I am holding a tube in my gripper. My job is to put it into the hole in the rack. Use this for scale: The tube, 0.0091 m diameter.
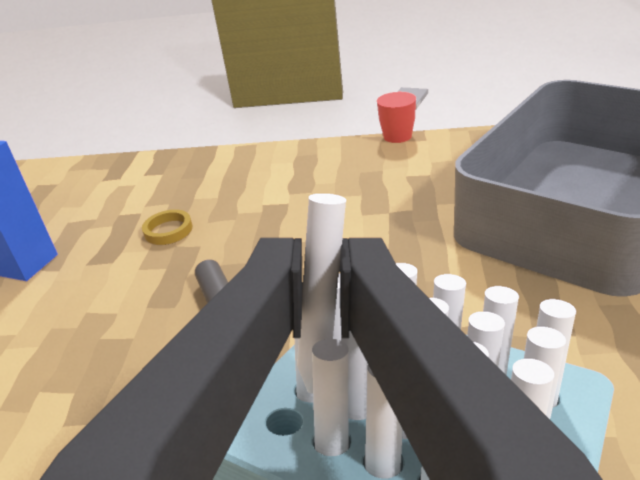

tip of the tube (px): (311,391)
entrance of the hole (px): (284,421)
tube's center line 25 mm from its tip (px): (318,308)
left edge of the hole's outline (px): (265,422)
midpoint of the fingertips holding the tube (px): (321,269)
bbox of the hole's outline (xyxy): [265, 408, 302, 434]
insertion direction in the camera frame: [0.02, 0.89, 0.45]
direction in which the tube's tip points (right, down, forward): [-0.08, 0.94, 0.33]
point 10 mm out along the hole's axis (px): (282,393)
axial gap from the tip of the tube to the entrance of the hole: 10.3 mm
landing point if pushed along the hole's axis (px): (312,419)

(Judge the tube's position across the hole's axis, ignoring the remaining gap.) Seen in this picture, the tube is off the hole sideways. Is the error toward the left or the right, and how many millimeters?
Toward the right, 8.0 mm

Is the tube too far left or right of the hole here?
right

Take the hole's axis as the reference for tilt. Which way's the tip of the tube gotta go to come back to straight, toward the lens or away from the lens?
Away

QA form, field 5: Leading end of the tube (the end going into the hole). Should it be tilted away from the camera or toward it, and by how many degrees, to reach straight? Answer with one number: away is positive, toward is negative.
7°

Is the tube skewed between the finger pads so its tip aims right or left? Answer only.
left
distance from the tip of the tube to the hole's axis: 8.0 mm
